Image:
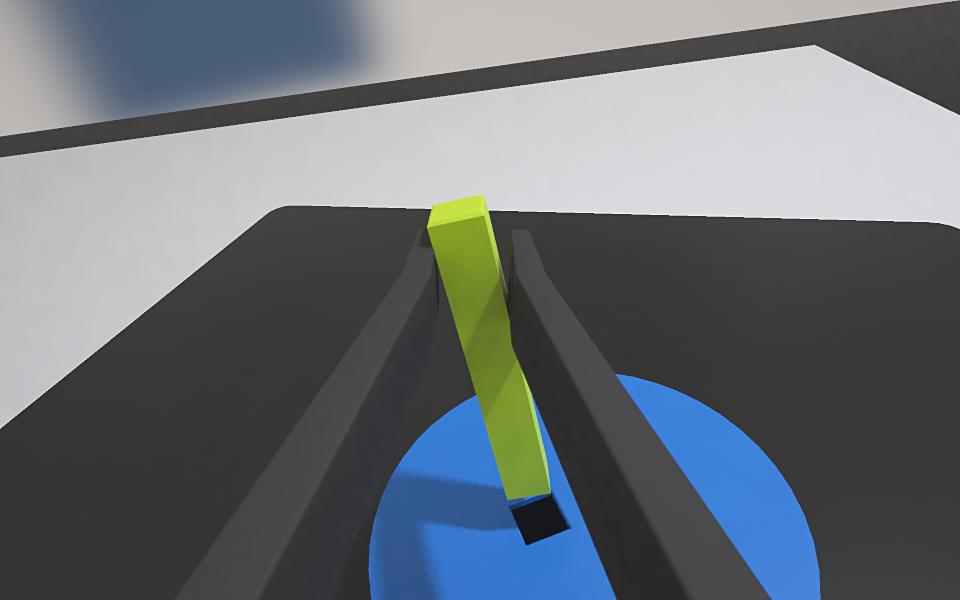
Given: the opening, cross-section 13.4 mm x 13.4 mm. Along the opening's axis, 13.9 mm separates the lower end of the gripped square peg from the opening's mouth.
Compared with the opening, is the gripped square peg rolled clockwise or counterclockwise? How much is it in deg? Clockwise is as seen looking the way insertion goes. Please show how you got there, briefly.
Across its tip, its midline runs from (509, 484) to (546, 478)
Matched to the opening, that would run from (510, 488) to (545, 474)
So it's rolled about 18° clockwise
=> Clockwise, 18°
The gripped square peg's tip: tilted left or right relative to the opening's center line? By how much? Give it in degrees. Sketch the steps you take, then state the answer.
Tip at (528, 481)
50 mm back along its center line: (488, 330)
If it were straight, that would be at (508, 342)
The difference has a component of 18.4 px left
At about 4.4 px/mm, that's 18.4 / 4.4 = 4.2 mm
Its top leans asin(4.2 / 50) = 5° that way, so its tip points right
=> Right, 5°
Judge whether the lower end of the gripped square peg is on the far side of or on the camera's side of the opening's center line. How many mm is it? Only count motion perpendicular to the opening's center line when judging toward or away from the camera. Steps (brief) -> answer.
Tip at (528, 481), opening at (538, 516)
Gap along the axis ≈ 13.9 mm
Pushed straight in, it lands at (532, 511)
Its miss has a component of 5.6 px away from the camera
Scale that way ≈ 3.11 px/mm
Offset = 5.6 / 3.11 = 1.8 mm
=> Far side, 1.8 mm
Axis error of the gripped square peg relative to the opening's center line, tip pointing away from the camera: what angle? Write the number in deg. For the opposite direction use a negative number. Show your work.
Tip at (528, 481)
50 mm back along its center line: (488, 330)
If it were straight, that would be at (508, 342)
The difference has a component of 15.6 px away from the camera
At about 2.78 px/mm, that's 15.6 / 2.78 = 5.6 mm
Its top leans asin(5.6 / 50) = 6° that way, so its tip points towards the camera
=> -6
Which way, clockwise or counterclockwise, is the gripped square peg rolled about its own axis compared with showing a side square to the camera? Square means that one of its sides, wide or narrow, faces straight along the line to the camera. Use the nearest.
Clockwise
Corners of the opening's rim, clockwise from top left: (508, 505), (550, 489), (570, 527), (525, 544)
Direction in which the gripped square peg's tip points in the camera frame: [0.22, 0.85, 0.48]
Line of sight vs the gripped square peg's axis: 43°
